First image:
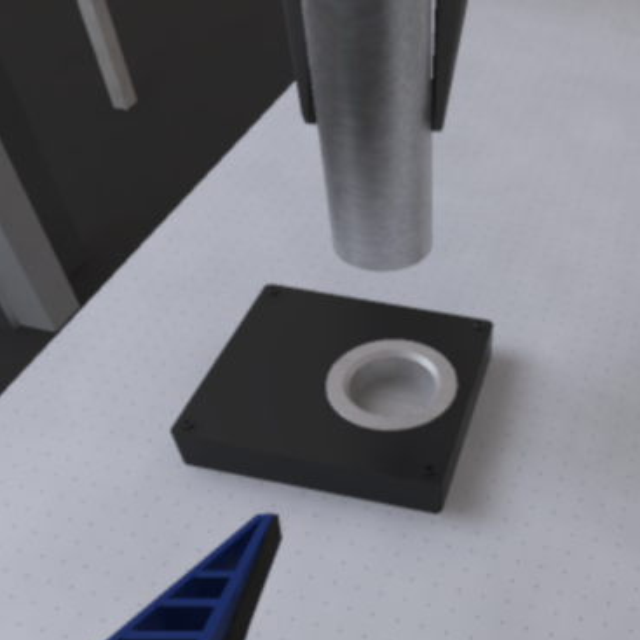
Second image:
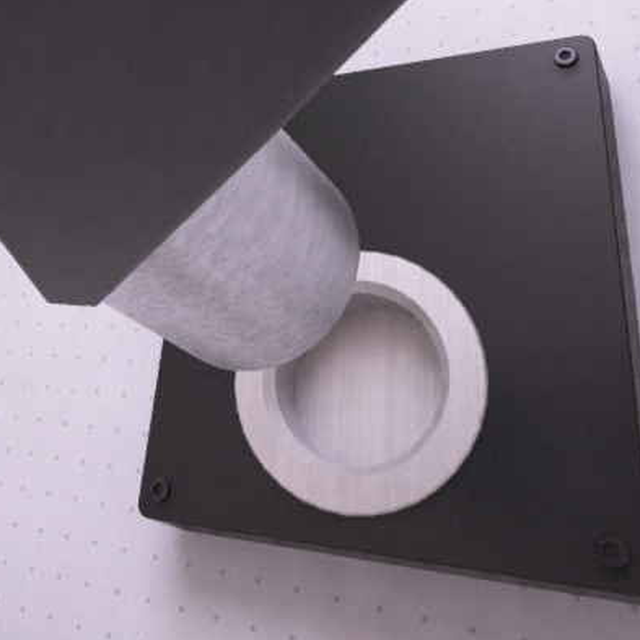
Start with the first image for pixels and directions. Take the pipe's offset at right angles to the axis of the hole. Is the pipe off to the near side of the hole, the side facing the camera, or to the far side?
far
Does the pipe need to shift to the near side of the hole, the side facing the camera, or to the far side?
near
